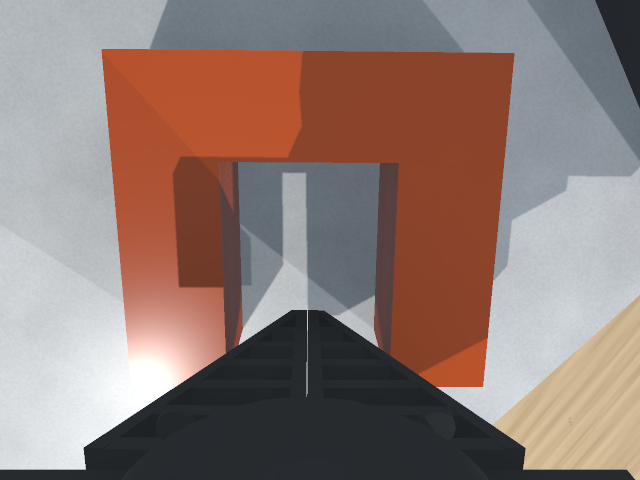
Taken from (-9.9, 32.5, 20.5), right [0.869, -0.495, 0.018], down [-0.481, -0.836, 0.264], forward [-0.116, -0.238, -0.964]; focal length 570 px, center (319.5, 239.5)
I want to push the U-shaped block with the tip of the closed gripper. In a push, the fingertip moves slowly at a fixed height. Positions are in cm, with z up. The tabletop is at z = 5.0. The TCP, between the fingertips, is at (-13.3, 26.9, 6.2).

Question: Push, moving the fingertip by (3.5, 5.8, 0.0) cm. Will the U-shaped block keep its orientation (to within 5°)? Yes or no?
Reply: Yes

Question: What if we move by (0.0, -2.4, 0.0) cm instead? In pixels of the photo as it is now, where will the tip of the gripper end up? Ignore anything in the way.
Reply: (350, 401)

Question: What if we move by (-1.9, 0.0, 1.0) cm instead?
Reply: (242, 384)
